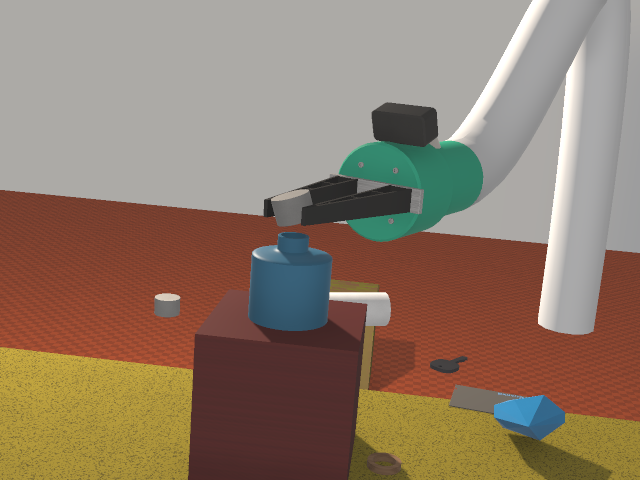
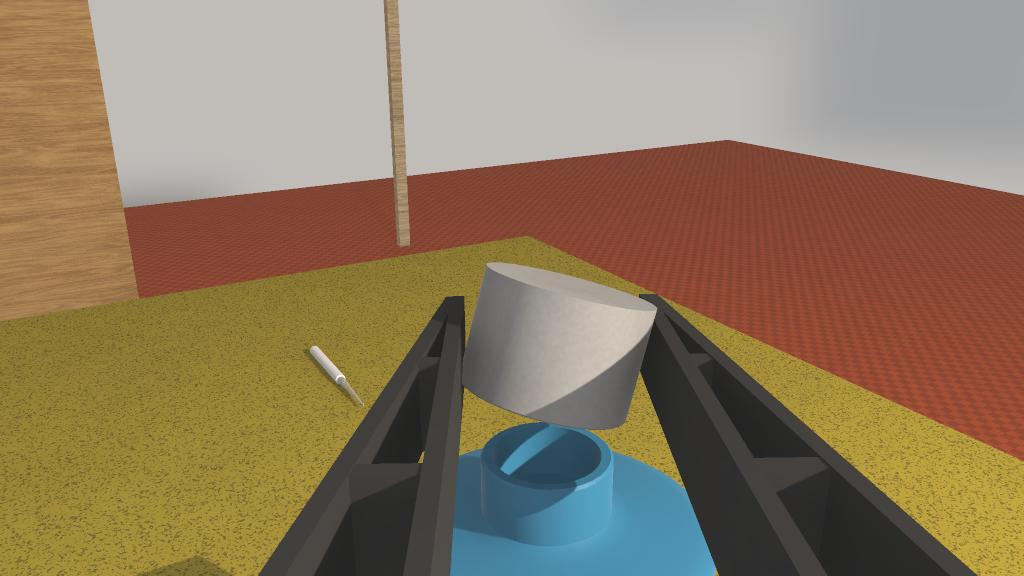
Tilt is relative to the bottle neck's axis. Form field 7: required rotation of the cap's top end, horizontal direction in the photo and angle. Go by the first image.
Right, 18°
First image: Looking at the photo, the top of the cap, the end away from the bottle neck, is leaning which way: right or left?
left
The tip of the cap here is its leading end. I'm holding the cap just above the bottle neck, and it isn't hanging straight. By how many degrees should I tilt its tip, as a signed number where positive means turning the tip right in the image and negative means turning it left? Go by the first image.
-18°
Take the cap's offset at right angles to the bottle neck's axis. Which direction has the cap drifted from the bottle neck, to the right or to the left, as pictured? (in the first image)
It has drifted to the right.
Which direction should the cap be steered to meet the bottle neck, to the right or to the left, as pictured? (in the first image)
It should be steered to the left.
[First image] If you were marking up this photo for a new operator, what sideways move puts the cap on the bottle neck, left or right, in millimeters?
Left, 1 mm
